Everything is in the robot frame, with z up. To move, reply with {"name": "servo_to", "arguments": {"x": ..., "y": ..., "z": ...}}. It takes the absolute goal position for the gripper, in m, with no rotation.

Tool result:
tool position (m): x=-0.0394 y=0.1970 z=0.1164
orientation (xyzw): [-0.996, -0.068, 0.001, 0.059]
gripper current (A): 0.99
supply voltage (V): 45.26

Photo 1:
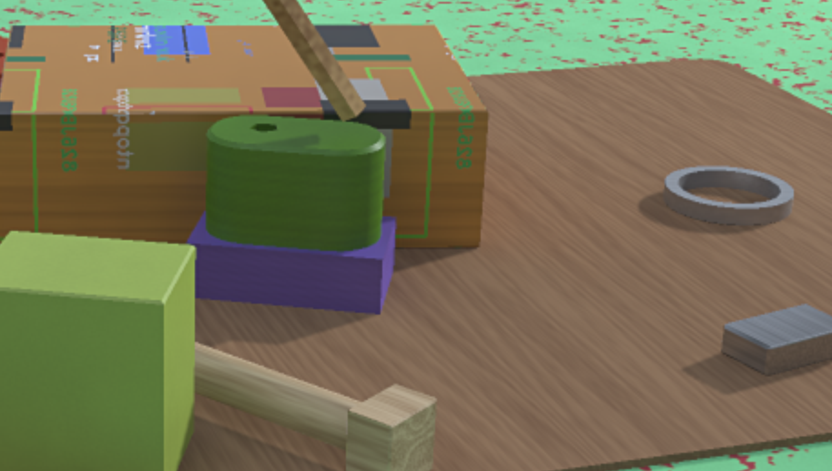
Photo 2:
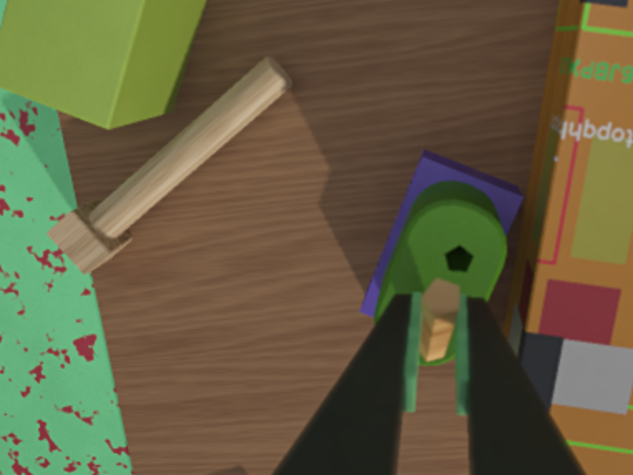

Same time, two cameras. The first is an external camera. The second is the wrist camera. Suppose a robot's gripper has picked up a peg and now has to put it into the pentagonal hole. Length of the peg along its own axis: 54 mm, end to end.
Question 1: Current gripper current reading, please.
0.99 A

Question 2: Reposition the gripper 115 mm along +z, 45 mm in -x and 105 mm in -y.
{"name": "servo_to", "arguments": {"x": -0.0844, "y": 0.0920, "z": 0.2314}}
